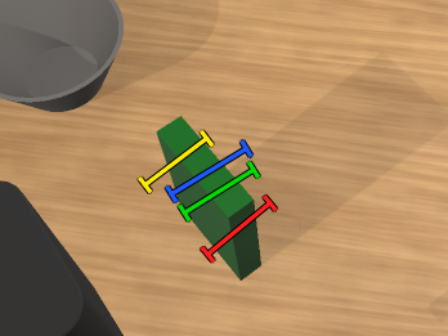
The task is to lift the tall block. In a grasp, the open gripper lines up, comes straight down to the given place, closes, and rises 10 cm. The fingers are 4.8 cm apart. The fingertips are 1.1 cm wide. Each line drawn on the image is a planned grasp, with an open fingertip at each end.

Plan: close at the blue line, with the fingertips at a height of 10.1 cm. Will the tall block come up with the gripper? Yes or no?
No
